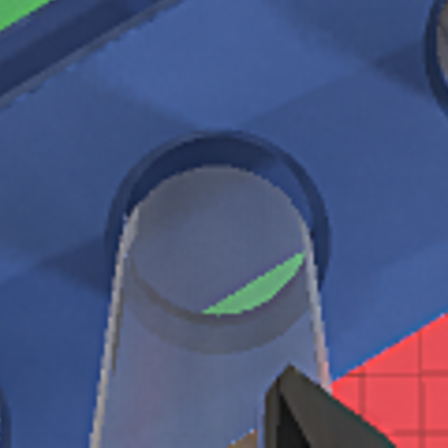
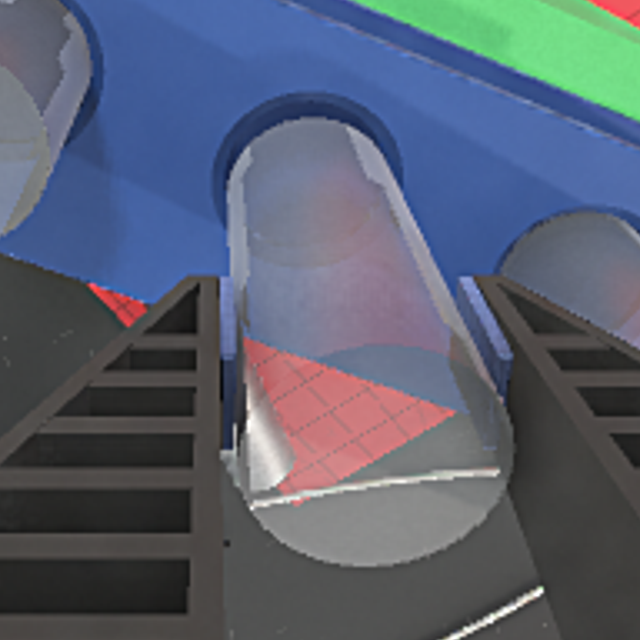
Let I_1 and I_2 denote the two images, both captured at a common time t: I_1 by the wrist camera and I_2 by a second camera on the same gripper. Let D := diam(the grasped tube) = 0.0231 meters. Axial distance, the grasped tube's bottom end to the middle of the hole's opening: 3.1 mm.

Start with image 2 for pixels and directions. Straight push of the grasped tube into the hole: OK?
Yes. It's lined up and straight, so push it straight in.
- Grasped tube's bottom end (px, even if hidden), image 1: x=215, y=257
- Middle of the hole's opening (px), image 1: x=217, y=241
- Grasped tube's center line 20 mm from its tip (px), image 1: x=215, y=394
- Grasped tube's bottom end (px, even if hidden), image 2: x=308, y=193
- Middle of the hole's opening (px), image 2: x=306, y=183
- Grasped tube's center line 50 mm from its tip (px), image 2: x=361, y=407
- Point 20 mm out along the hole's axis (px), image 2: x=321, y=245
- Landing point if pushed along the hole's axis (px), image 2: x=306, y=185
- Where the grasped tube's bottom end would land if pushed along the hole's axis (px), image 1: x=215, y=240
